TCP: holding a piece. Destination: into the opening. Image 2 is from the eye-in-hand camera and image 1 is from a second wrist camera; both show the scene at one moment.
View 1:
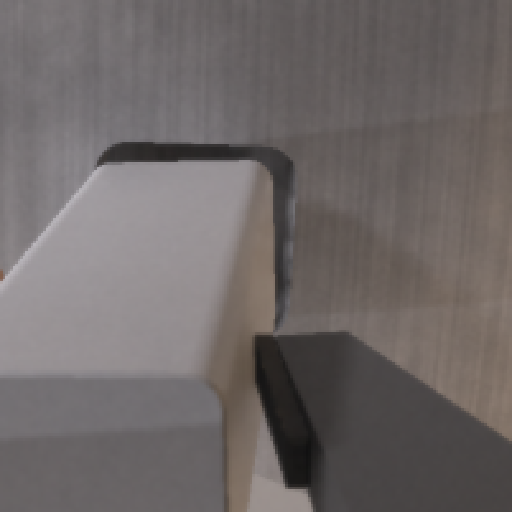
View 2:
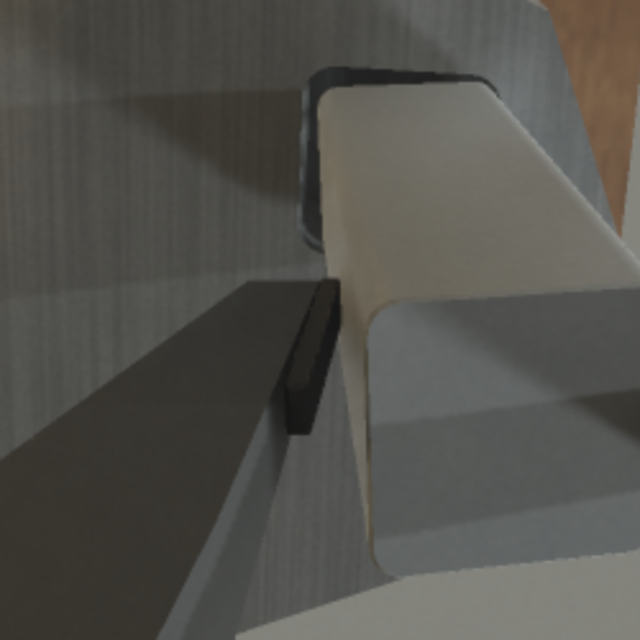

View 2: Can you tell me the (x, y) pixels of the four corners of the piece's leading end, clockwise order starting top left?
[316, 87], [494, 80], [493, 246], [323, 257]

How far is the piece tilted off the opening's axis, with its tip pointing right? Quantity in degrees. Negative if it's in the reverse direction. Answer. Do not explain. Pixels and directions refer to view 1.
+5

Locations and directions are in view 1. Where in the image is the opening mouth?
[193, 241]

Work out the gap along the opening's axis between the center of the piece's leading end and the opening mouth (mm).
2.2

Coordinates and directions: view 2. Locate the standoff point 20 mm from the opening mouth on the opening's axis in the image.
[402, 219]

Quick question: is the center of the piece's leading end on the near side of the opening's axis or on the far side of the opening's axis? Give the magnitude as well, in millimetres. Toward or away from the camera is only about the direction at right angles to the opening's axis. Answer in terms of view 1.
0.3 mm to the far side

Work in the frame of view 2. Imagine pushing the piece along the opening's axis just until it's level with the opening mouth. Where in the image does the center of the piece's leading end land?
[407, 164]

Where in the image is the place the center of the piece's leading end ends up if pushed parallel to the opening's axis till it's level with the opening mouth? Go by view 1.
[184, 243]

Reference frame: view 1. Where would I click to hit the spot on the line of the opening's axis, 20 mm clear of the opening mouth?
[190, 296]

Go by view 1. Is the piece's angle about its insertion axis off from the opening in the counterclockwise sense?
Yes.

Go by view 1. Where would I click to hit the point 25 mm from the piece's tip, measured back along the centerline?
[154, 321]

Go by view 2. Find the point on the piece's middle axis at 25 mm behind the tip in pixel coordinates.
[438, 240]

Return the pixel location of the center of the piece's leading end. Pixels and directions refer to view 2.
[408, 169]

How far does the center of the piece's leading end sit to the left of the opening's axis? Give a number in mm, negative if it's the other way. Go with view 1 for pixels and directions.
+1.1

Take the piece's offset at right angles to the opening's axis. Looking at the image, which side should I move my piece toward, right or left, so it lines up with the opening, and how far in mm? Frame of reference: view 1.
Right, 1.1 mm

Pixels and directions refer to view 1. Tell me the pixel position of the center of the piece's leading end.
[184, 248]

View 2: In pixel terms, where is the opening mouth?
[398, 166]

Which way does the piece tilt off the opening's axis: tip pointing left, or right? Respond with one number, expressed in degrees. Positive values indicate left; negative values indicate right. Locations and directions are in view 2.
+5
